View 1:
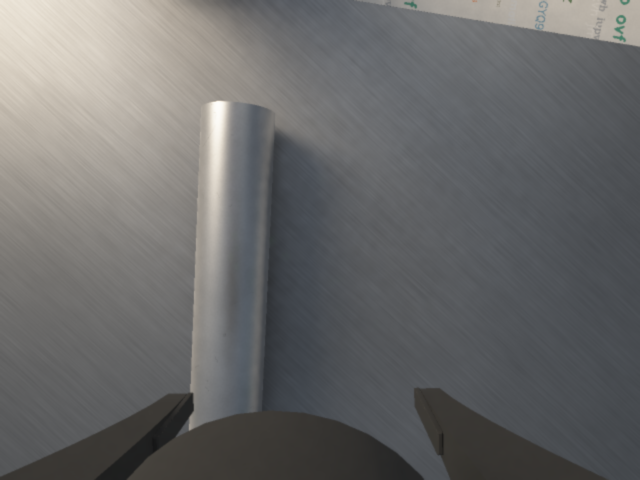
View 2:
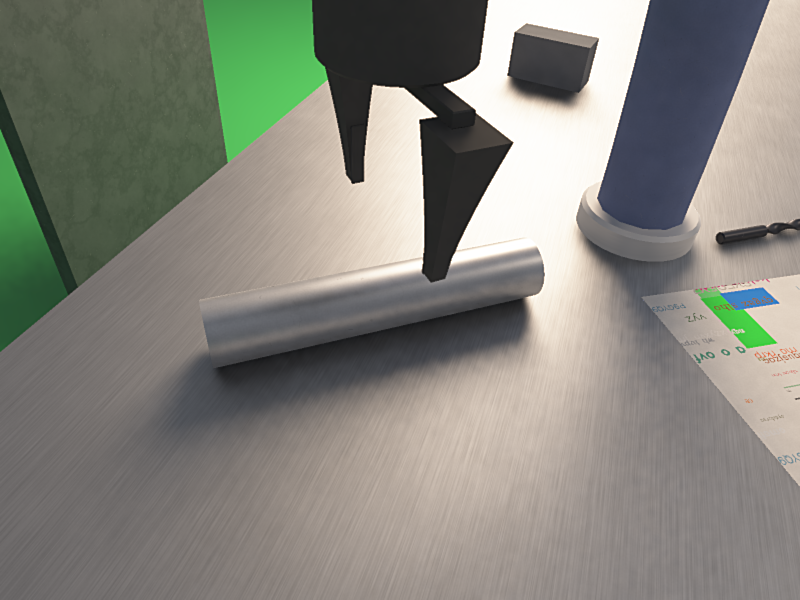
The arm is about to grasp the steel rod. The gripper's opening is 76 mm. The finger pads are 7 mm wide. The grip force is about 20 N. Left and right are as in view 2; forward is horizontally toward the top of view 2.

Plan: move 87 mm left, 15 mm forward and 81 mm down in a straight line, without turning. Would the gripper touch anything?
No
